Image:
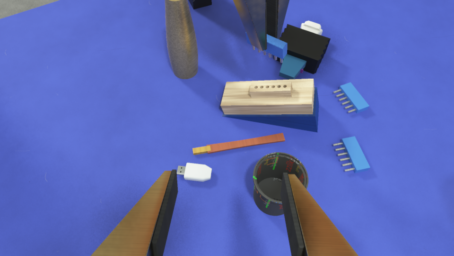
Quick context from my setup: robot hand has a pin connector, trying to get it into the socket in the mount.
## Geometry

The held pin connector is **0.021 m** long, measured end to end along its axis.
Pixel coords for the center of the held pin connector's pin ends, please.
(267, 55)
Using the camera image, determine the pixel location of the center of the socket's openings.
(270, 86)
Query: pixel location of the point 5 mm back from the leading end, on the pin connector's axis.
(267, 51)
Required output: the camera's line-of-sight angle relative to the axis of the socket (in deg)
42°
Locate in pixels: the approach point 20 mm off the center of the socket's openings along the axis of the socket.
(266, 70)
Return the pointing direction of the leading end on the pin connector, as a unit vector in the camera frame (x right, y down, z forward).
[0.16, 0.40, 0.90]
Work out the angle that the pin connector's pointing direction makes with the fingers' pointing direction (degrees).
14°
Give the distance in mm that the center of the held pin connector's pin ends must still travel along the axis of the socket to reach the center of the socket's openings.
36.5 mm
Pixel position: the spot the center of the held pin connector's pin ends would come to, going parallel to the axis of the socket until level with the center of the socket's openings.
(274, 86)
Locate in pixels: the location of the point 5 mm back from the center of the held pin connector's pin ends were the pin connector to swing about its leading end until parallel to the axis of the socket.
(266, 50)
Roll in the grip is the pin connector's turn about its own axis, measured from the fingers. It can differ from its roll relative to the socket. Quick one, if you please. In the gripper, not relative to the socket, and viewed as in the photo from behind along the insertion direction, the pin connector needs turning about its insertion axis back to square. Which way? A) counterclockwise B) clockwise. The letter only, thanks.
B
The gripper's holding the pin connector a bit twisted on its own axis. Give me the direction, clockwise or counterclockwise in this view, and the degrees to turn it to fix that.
Clockwise, 12°
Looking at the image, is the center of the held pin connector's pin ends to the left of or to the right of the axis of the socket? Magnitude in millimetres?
right, 3.7 mm
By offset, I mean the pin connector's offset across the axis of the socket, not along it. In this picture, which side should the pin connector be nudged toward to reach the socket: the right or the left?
It should be nudged toward the left.
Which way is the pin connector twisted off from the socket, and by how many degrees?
Clockwise, 26°
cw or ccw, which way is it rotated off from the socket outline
cw
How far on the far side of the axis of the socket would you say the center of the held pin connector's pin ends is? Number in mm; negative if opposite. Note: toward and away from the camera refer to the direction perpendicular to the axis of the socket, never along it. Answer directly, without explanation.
-0.8
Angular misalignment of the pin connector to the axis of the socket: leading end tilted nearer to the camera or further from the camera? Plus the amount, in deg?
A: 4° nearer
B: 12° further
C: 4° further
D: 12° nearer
B
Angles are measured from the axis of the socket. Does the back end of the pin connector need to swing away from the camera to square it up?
Yes
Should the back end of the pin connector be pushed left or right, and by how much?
Left, 5°
